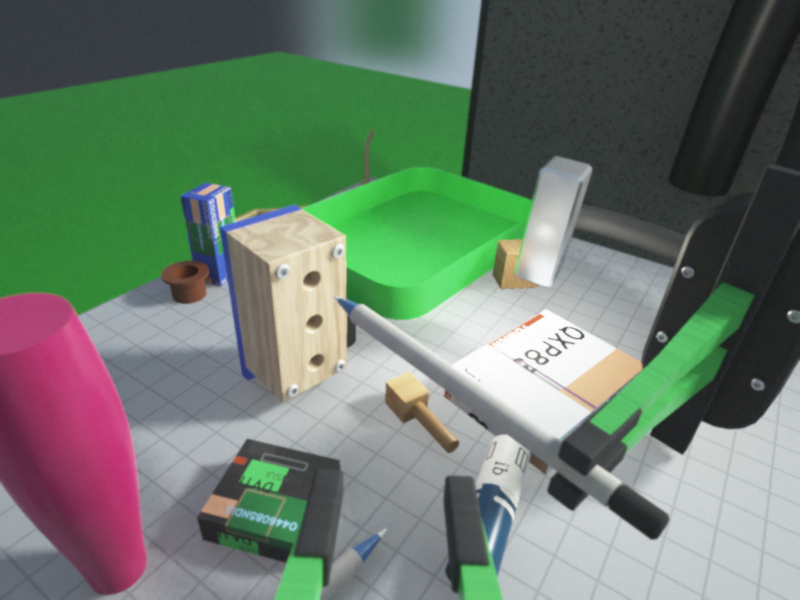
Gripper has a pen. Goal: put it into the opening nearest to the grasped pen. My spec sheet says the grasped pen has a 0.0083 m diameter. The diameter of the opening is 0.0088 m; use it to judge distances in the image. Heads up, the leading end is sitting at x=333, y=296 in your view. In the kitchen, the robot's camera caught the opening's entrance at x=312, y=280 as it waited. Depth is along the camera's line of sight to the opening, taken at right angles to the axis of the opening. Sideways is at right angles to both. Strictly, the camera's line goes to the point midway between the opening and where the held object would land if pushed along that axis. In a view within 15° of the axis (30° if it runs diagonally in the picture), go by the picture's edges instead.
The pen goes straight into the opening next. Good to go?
Yes. It's lined up and straight, so guide it straight in.
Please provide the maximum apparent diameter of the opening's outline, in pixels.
20 px
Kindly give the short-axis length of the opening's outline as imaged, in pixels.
14 px
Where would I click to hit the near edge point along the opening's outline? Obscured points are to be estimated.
x=306, y=276
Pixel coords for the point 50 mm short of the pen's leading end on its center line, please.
x=416, y=355
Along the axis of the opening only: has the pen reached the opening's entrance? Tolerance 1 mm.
No
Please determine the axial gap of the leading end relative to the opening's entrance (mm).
16 mm
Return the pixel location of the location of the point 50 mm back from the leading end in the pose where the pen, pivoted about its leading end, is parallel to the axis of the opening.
x=415, y=355
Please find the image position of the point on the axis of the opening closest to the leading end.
x=333, y=296
